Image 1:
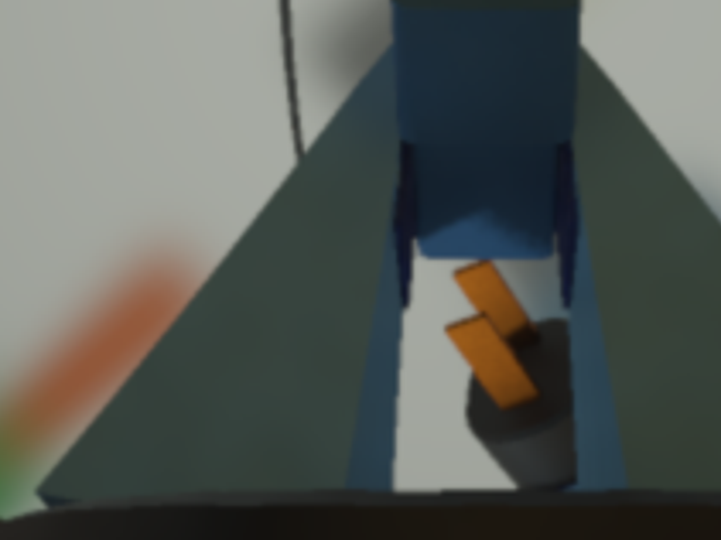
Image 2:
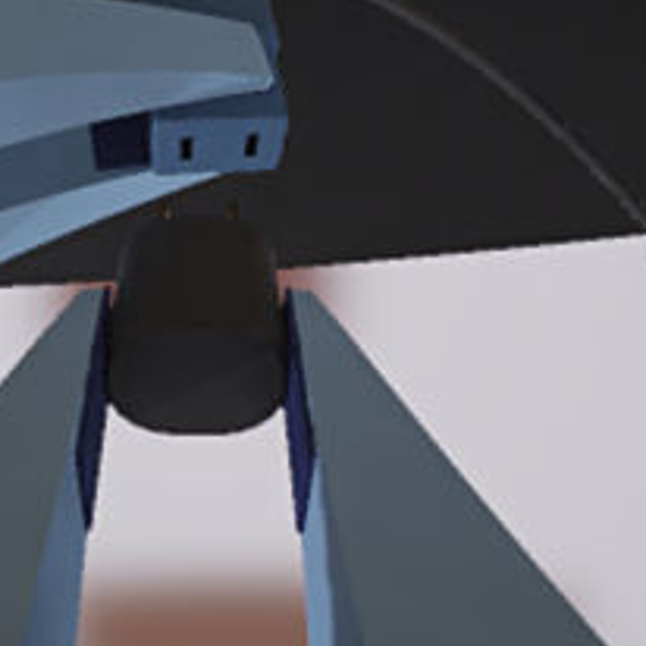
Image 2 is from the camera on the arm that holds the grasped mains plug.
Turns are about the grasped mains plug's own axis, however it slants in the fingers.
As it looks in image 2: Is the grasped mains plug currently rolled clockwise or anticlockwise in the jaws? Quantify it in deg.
0.0°
